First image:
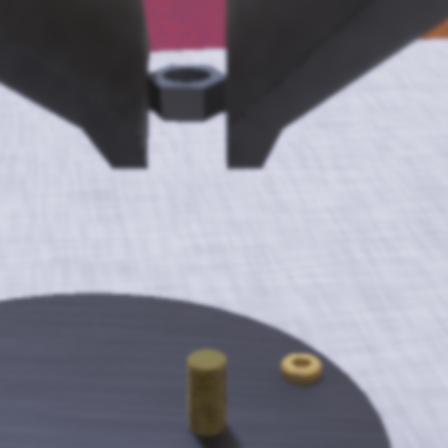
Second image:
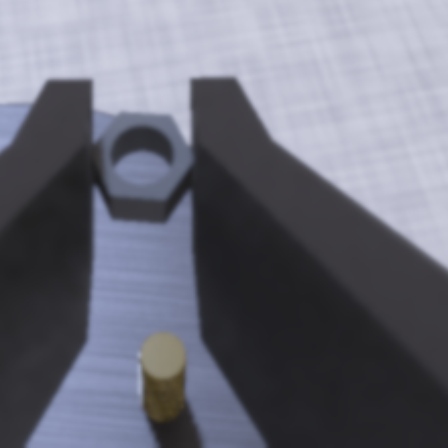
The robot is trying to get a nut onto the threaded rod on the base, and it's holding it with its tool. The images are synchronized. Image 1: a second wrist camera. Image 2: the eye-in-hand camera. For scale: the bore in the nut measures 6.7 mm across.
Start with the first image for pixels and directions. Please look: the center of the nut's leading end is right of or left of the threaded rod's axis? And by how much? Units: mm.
Left, 2.4 mm
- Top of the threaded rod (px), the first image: [206, 358]
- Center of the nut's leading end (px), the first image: [187, 111]
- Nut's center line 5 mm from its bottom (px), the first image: [186, 75]
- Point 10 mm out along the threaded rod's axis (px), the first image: [206, 299]
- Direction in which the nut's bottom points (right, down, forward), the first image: [0.00, 0.89, 0.45]
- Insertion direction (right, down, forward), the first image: [0.00, 0.90, 0.43]
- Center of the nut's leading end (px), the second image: [142, 180]
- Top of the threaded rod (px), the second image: [162, 354]
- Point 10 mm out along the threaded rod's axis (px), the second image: [163, 315]
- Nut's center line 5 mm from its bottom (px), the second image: [142, 154]
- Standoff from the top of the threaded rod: 38.7 mm
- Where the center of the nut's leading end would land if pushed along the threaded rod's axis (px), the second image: [143, 354]
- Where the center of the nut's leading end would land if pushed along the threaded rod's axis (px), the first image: [190, 358]
